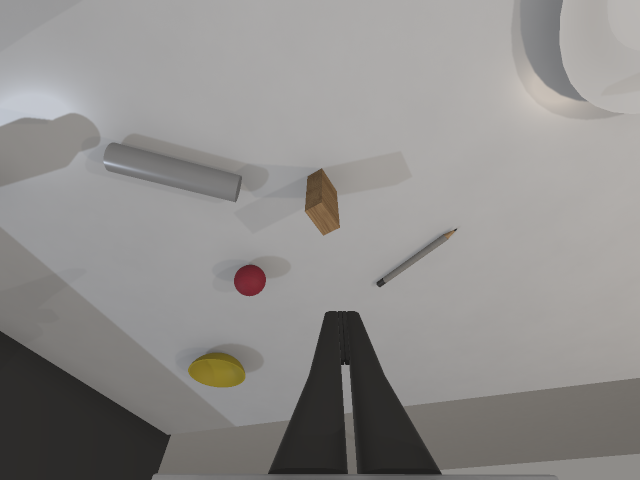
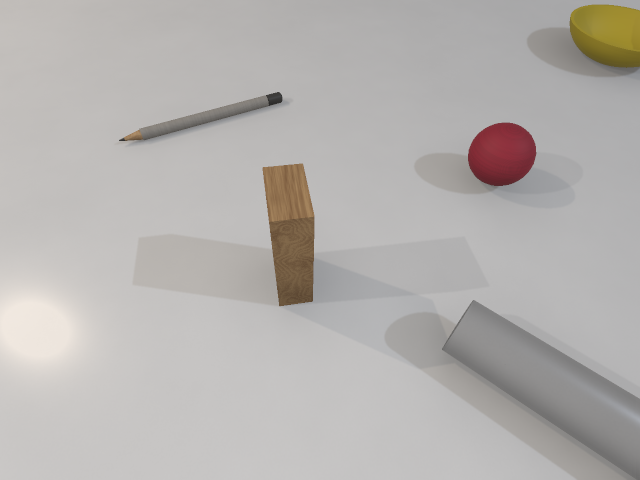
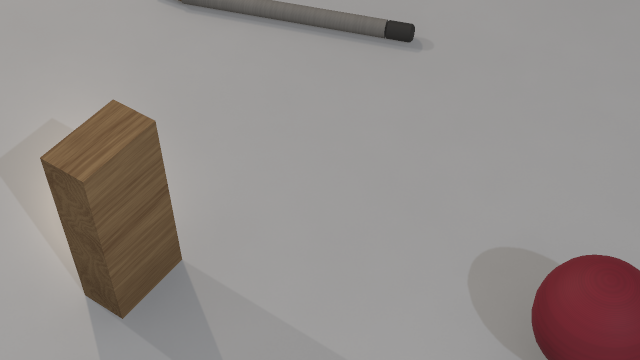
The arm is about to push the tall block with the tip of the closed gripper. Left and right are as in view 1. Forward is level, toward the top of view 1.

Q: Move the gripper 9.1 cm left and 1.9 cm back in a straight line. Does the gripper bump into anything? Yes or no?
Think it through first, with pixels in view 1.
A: Path of the gripper's tip: (341, 313) to (155, 338)
Height above the table: 20.0 cm to 20.0 cm
Nothing is in the way.
Answer: No
